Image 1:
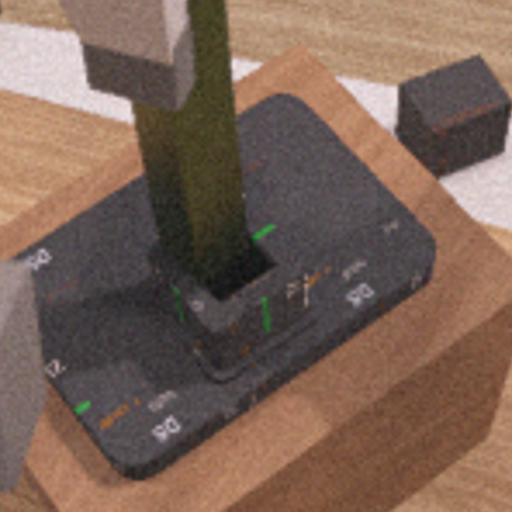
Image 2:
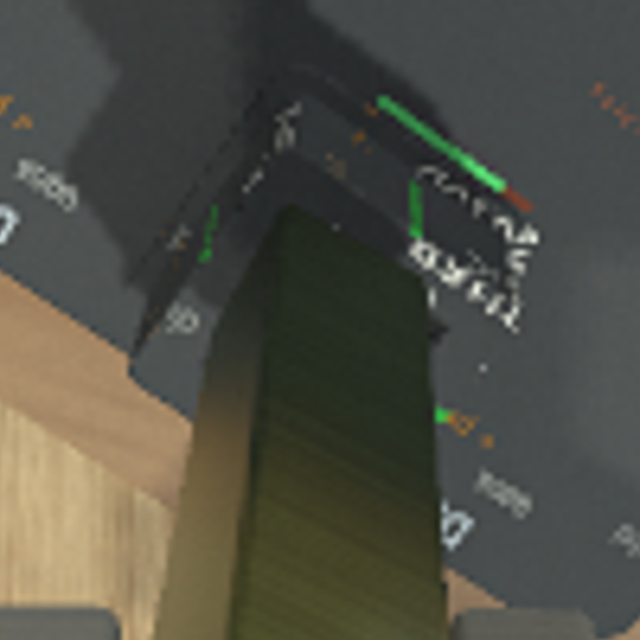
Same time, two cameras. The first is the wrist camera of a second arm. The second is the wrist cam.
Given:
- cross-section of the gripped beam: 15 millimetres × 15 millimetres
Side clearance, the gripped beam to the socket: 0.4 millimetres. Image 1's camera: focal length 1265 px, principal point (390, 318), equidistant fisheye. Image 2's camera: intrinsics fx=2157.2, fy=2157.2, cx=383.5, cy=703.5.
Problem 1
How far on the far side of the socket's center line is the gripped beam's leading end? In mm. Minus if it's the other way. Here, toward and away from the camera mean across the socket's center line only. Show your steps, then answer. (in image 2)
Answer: Image 2: tip at (318, 311), socket at (323, 345)
Image 1: tip at (204, 244), socket at (226, 259)
Let g be the gap along the axis, d the offset away from image 2's camera, and s the offset to the right in image 2
s ≈ -0.7 mm
In image 2 it looks -3.0 mm out along the axis: 0.34 g + 0.94 d = -3.0
In image 1 it looks 3.9 mm out along the axis: 0.51 g - 0.42 d + 0.75 s = 3.9
Solving: g = 4.7 mm, d = -4.9 mm
Answer: -4.9

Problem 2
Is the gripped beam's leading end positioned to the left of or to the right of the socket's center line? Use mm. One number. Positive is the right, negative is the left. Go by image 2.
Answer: -0.7
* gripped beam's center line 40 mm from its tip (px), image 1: (188, 142)
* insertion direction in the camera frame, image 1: [-0.05, 0.46, 0.89]
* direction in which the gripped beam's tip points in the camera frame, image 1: [-0.05, 0.46, 0.89]
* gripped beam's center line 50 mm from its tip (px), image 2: (301, 546)
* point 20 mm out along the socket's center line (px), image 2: (318, 425)
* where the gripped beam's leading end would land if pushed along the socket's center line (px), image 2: (319, 294)
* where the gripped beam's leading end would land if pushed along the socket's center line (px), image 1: (206, 255)
